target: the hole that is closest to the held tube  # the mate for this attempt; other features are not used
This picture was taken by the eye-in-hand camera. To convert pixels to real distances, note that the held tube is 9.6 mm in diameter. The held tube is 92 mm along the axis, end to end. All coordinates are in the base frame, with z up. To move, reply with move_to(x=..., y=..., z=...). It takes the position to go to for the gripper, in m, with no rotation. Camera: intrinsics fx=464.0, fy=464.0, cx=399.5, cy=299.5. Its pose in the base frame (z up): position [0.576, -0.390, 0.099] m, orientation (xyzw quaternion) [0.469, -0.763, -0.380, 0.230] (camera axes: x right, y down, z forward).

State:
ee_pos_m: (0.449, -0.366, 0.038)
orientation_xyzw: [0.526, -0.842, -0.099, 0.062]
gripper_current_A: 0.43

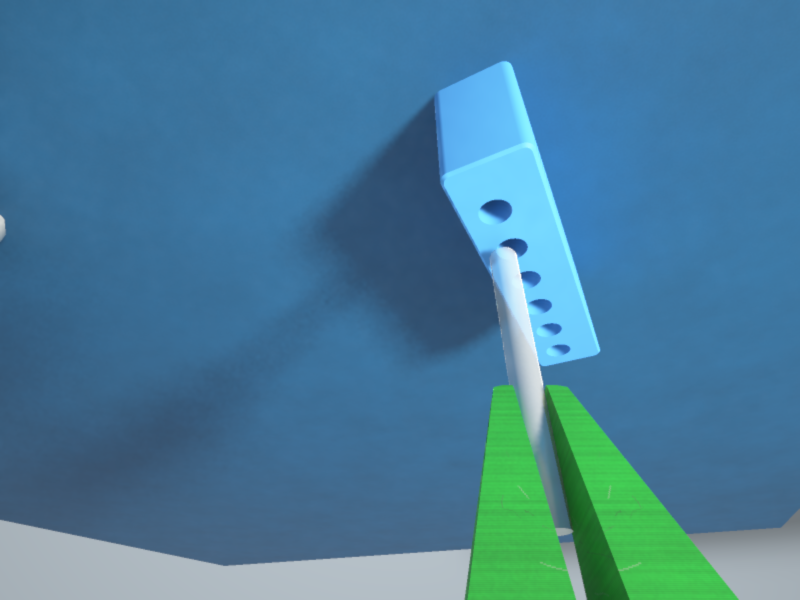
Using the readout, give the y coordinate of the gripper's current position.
-0.366
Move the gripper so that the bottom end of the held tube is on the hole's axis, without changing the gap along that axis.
move_to(x=0.447, y=-0.369, z=0.038)
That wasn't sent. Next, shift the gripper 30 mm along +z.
move_to(x=0.449, y=-0.366, z=0.068)
